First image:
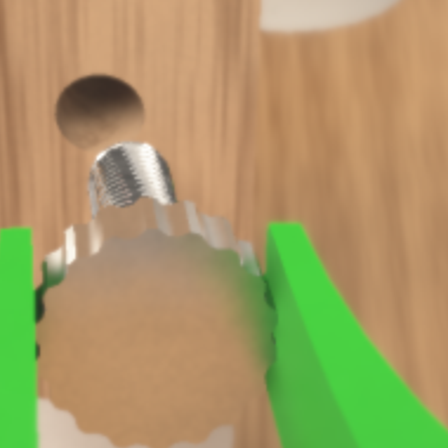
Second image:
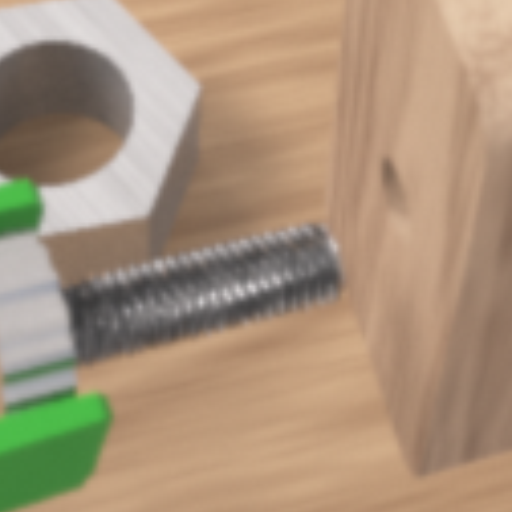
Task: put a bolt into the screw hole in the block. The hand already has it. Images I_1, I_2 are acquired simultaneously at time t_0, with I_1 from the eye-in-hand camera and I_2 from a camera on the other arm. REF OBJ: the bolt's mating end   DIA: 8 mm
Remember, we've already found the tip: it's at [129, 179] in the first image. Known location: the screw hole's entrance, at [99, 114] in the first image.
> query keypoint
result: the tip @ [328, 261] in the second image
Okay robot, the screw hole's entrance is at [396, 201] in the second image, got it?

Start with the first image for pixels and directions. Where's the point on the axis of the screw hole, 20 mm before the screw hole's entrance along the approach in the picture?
[89, 228]
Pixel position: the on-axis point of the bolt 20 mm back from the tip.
[143, 264]
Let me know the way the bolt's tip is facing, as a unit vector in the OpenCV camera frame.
[-0.04, -0.45, 0.89]
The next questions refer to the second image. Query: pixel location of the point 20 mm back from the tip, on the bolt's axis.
[134, 310]
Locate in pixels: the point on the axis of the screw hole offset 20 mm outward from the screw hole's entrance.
[198, 250]
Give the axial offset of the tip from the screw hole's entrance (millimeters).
7.8 mm
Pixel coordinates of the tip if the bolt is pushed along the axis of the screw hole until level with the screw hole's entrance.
[404, 241]
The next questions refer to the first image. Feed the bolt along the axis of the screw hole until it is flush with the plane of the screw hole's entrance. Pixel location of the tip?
[132, 136]
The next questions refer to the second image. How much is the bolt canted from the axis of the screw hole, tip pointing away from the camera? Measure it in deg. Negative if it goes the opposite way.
12.1
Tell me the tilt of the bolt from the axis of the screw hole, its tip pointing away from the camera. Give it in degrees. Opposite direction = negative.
12.1
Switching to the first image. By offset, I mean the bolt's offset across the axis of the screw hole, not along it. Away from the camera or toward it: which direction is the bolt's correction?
Toward the camera.
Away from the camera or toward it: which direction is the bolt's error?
Away from the camera.
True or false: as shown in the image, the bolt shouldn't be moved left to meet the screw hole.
False
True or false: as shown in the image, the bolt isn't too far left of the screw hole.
True
